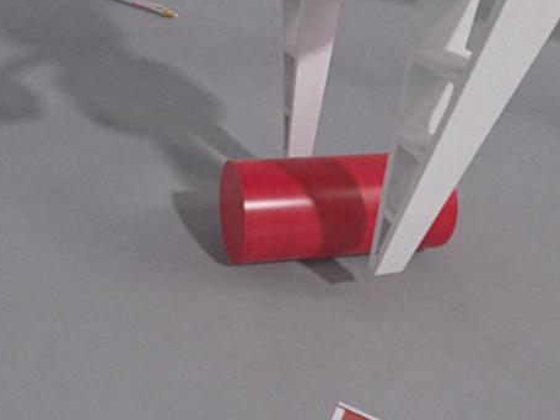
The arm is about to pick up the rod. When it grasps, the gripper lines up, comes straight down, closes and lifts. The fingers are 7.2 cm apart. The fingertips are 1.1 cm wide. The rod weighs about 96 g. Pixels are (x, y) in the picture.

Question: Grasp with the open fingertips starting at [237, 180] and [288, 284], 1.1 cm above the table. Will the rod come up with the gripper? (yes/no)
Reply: yes
